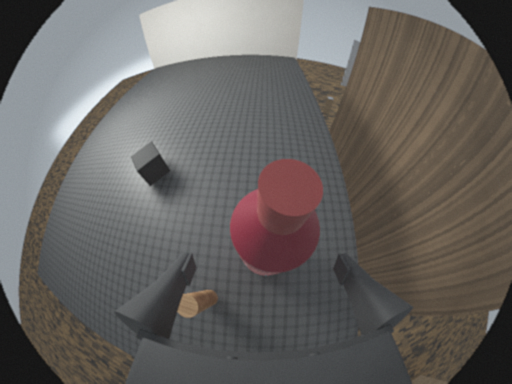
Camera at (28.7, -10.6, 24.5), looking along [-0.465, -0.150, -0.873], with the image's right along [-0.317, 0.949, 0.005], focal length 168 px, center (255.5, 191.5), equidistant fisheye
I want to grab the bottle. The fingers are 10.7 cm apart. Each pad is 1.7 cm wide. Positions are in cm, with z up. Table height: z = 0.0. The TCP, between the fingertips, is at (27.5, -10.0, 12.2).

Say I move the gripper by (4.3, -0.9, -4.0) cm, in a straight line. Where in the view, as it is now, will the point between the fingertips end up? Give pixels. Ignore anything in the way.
(240, 306)

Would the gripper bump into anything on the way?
Yes.
